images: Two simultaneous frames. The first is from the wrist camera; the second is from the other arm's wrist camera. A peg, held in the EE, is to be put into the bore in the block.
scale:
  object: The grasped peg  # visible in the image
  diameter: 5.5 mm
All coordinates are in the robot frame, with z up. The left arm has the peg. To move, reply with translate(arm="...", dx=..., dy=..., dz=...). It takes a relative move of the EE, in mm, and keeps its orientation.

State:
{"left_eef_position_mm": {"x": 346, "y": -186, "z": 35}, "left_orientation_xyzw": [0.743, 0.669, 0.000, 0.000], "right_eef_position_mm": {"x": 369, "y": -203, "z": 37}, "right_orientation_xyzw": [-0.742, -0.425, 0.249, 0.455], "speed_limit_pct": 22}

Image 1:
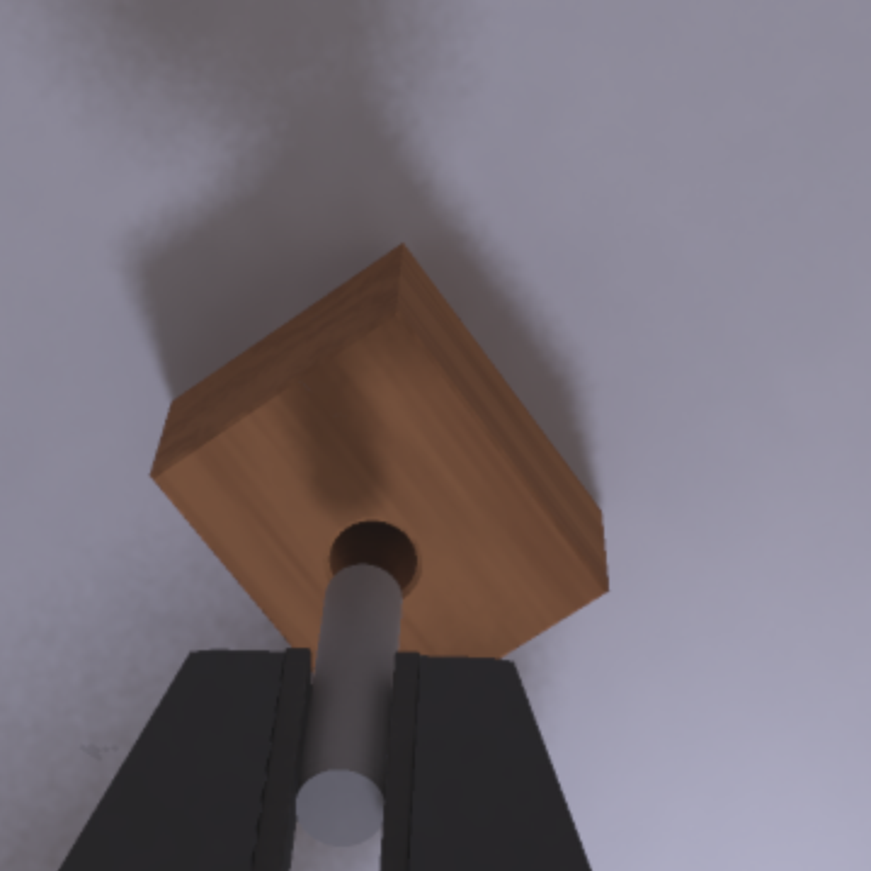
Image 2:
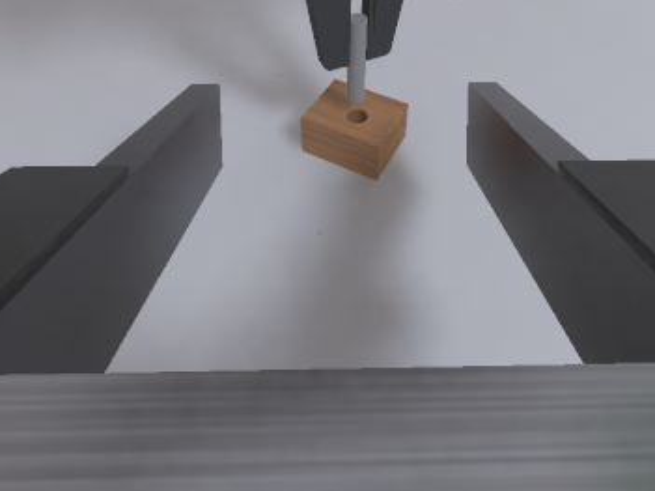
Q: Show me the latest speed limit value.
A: 22%

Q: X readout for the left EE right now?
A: 346 mm
